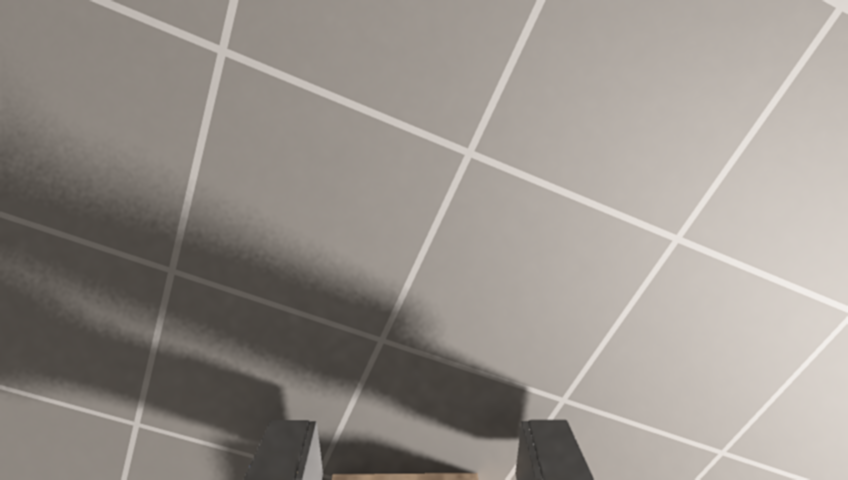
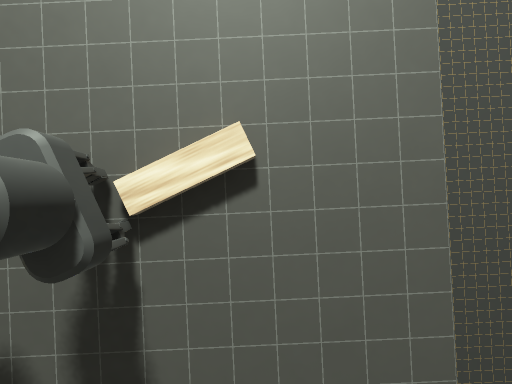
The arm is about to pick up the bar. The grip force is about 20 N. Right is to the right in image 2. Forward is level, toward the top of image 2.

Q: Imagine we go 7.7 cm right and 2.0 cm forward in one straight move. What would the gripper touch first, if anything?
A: The bar
